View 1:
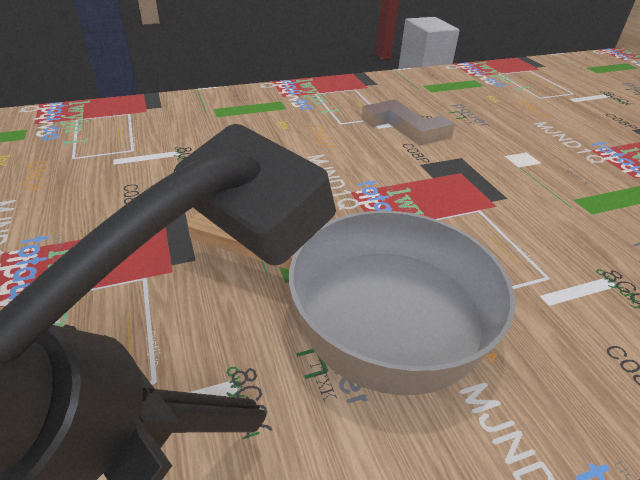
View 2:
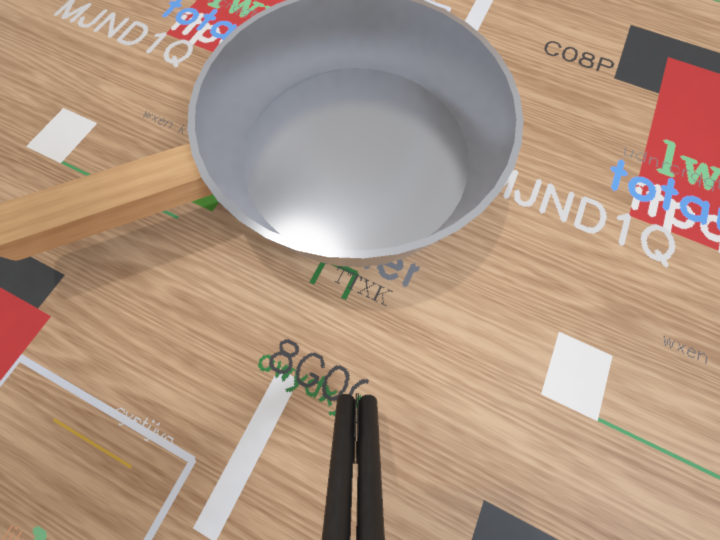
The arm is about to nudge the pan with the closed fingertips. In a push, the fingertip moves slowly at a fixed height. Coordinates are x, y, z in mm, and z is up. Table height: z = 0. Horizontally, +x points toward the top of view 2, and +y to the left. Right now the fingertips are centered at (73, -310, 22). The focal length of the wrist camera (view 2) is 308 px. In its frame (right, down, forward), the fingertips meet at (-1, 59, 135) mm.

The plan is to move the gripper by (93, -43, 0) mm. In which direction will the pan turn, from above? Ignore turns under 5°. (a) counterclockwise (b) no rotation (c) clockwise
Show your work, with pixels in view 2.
The push goes from (356, 405) to (439, 214).
In view 2, it goes mostly up.
The center of mass is at (346, 145). Projected to the push's height, it's at (345, 135).
The push's line passes right of the center of mass.
Pushing up, right of the center of mass, turns it counterclockwise.
Answer: a

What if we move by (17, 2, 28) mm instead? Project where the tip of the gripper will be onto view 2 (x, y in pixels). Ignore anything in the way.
(351, 365)

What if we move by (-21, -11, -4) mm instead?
(382, 459)

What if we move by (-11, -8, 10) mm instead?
(377, 437)
